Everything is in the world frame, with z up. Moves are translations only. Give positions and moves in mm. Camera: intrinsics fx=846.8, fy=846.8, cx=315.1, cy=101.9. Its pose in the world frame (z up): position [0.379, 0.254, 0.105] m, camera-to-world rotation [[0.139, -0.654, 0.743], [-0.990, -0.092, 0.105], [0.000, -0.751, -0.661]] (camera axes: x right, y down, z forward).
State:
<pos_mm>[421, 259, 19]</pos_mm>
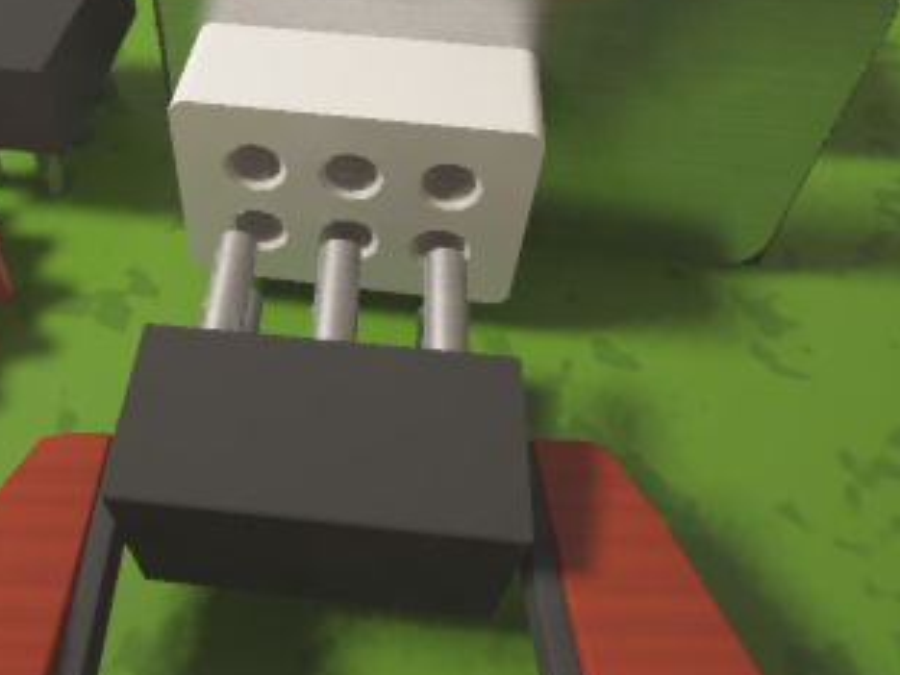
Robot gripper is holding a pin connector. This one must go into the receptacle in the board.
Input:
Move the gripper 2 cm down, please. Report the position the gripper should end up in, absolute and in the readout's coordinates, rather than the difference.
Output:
[421, 259, -1]
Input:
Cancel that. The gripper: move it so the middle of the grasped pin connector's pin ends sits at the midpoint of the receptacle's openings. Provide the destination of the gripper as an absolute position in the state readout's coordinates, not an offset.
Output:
[431, 259, 21]
